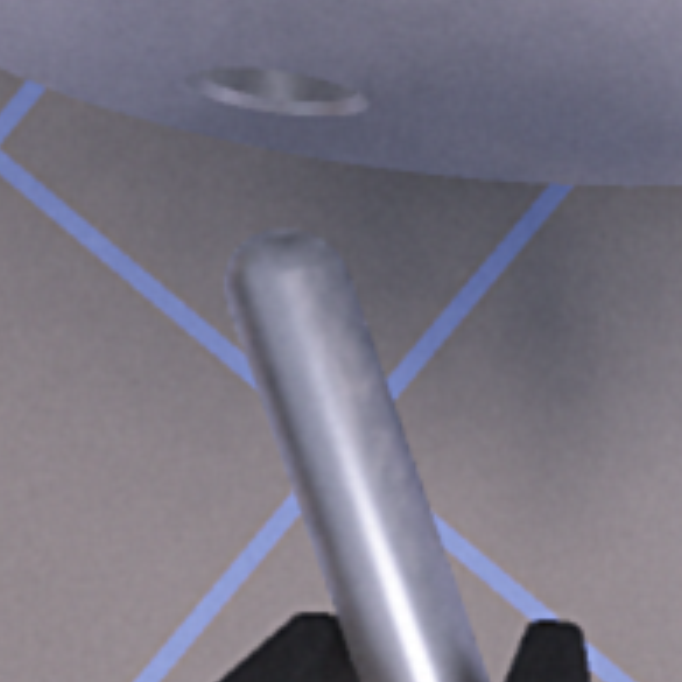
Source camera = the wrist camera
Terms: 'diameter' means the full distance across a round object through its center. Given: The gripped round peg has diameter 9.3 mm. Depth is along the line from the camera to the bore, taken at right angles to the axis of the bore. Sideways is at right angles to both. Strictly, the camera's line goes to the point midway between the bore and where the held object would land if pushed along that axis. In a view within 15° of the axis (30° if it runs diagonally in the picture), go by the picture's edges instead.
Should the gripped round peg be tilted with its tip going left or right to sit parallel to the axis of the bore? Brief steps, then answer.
Tip at [269, 232]
30 mm back along its center line: [397, 599]
If it were straight, that would be at [261, 618]
The difference has a component of 134.0 px right
At about 13.68 px/mm, that's 134.0 / 13.68 = 9.8 mm
Its back end leans asin(9.8 / 30) = 19° that way, so its tip points left
Answer: right
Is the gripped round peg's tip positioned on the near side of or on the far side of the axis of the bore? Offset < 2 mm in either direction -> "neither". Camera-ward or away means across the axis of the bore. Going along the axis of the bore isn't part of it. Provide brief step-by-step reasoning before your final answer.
Tip at [269, 232], bore at [279, 93]
Gap along the axis ≈ 10.6 mm
Pushed straight in, it lands at [272, 94]
Its miss has a component of 2.1 px to the far side
Scale that way ≈ 3.2 px/mm
Offset = 2.1 / 3.2 = 0.7 mm
Answer: neither
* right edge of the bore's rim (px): [356, 103]
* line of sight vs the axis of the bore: 76 degrees
